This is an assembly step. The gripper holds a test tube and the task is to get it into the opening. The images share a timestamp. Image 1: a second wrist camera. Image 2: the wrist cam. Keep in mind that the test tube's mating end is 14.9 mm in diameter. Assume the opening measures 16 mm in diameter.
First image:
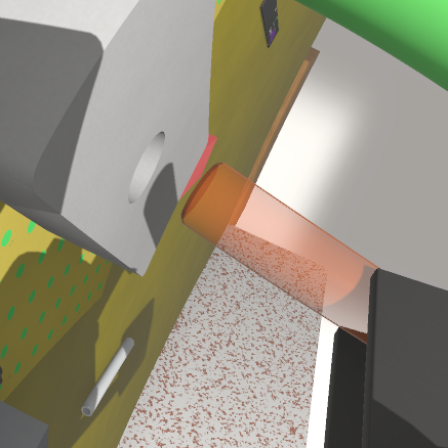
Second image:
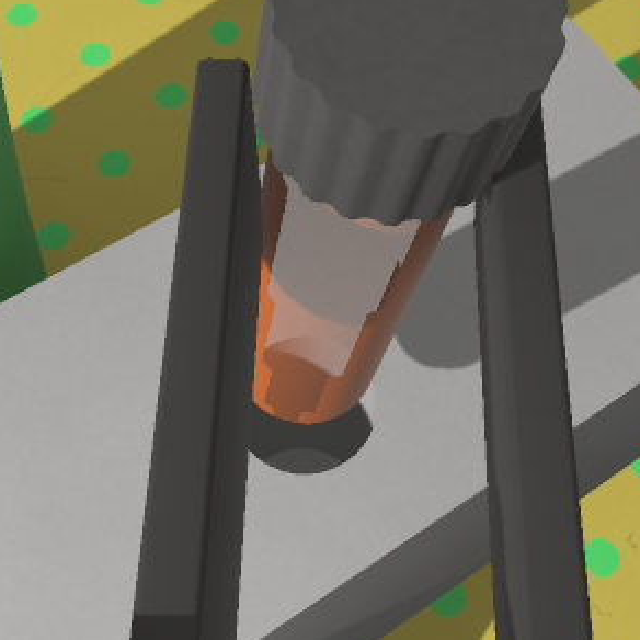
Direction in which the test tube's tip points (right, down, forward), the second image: [-0.14, 0.49, 0.86]
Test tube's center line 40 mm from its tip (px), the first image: [361, 298]
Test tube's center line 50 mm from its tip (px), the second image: [367, 160]
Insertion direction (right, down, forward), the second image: [-0.06, 0.62, 0.78]
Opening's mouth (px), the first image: [146, 167]
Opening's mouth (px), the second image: [305, 403]
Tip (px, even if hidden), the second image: [304, 353]
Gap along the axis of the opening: 12.3 mm
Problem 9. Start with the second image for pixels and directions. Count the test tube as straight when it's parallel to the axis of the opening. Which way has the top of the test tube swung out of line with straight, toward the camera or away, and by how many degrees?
Toward the camera, 8°
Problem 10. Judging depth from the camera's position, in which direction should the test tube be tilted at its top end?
Away from the camera's position
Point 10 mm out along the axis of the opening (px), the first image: [189, 187]
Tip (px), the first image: [199, 190]
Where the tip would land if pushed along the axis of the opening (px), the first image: [147, 166]
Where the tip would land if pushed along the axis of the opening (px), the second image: [303, 402]
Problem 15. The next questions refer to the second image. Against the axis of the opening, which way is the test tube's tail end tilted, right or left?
Right
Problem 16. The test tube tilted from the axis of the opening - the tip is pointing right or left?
Left
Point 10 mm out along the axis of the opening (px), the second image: [306, 364]
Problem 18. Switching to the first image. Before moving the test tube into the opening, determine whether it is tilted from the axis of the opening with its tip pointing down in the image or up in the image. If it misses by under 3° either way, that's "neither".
Up
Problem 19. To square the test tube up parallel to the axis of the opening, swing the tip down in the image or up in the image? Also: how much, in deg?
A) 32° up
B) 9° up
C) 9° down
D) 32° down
C
